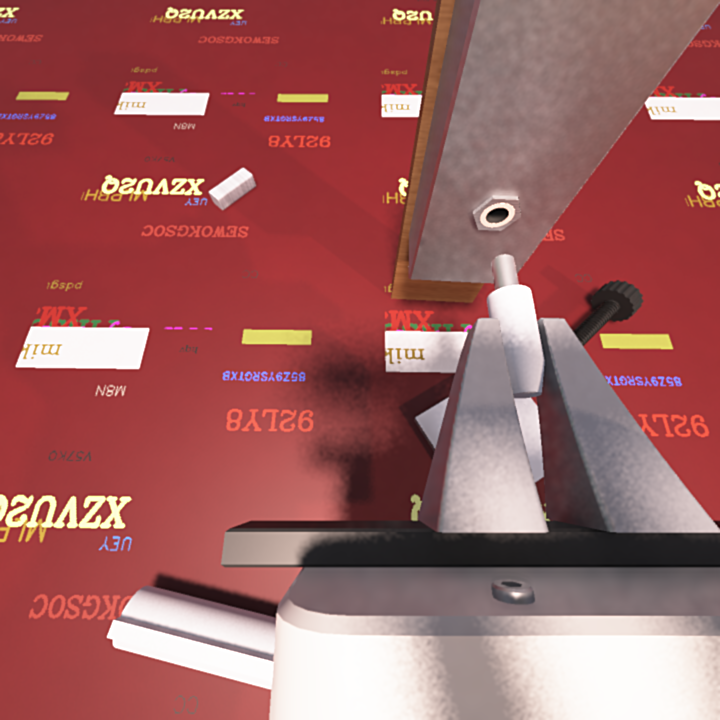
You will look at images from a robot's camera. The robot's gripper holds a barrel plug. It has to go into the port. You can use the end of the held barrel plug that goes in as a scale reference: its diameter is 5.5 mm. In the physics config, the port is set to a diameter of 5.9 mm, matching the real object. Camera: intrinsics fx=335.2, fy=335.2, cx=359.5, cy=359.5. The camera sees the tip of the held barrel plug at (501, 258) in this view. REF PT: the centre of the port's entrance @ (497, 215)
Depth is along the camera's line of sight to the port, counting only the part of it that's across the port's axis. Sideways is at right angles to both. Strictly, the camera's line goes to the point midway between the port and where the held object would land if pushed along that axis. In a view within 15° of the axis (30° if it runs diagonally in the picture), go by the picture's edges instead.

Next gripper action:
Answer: Swing the barrel plug's back end 3° left, pivoting on its tip. Then slide it straight in.
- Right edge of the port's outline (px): (509, 212)
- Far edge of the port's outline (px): (498, 223)
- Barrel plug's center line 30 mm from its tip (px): (520, 370)
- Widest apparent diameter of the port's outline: 24 px
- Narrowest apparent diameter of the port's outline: 15 px
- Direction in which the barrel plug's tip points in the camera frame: [0.00, -0.94, 0.34]
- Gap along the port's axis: 14.0 mm
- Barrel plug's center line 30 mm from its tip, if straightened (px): (513, 369)
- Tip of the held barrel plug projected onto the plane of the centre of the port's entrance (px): (497, 215)
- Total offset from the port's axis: 0.1 mm
